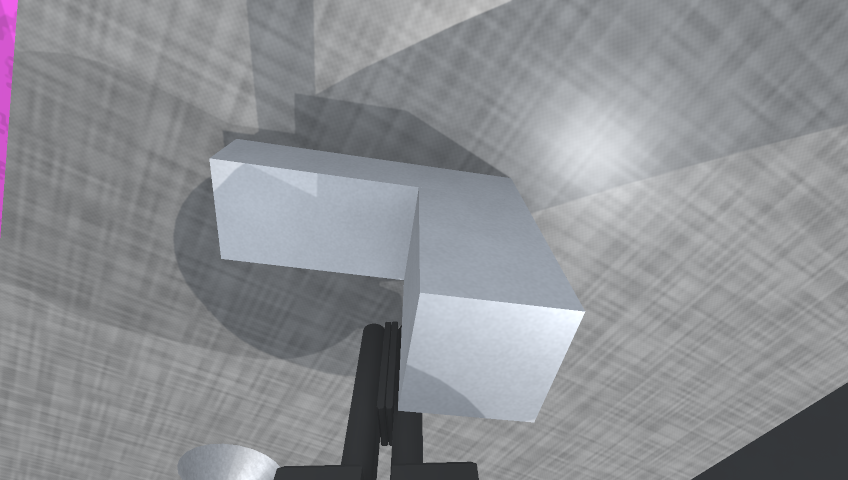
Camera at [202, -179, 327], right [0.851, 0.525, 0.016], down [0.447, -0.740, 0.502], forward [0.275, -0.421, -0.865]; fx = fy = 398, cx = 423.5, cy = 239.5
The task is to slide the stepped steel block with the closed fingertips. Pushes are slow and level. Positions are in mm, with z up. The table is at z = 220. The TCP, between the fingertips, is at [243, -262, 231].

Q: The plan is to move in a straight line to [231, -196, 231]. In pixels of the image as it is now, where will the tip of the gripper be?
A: [481, 149]

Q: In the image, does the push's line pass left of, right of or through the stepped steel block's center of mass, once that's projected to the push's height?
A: Right of it

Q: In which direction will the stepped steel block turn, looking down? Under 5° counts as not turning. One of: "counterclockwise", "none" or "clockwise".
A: counterclockwise
